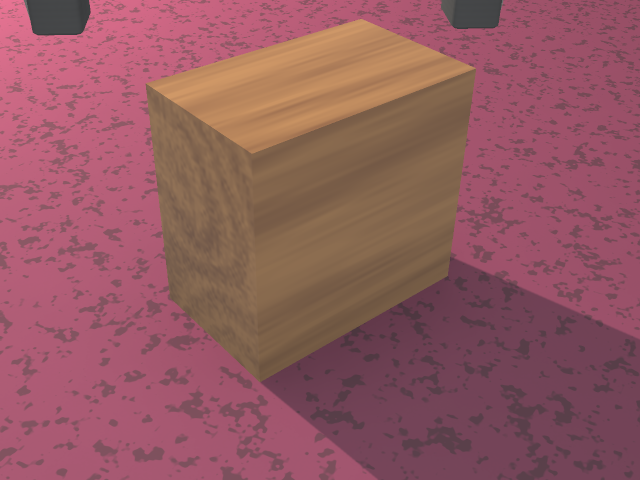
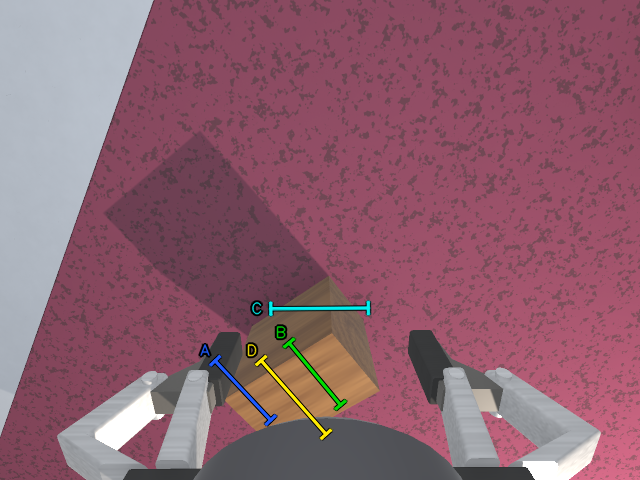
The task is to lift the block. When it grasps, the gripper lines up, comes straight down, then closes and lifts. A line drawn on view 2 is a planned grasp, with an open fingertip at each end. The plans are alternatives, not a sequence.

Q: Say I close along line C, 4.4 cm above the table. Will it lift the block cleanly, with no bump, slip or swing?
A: No

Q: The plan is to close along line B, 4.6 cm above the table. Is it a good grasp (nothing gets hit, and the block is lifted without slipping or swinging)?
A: No
